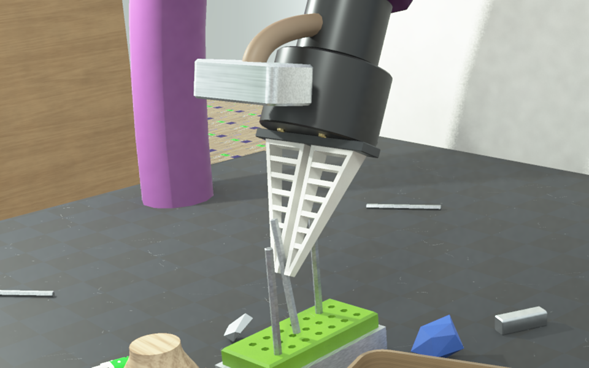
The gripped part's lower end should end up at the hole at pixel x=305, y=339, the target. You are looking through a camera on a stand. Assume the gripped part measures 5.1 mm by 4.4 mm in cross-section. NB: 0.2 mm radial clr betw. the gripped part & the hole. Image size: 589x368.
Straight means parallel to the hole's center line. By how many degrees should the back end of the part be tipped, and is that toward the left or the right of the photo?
7°, toward the right.
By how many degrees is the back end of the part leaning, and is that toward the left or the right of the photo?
7°, toward the left.
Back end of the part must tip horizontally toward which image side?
Right
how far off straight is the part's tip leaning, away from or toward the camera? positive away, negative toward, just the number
-8°
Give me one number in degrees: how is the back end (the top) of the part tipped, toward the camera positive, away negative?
-8°
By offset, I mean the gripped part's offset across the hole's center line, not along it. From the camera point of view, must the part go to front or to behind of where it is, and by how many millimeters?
To front, 4.7 mm
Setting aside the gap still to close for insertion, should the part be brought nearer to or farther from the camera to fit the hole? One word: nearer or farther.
nearer
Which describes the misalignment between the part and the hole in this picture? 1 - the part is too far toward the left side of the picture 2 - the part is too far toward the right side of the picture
1
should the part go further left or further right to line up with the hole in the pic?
further right
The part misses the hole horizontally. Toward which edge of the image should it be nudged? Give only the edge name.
right
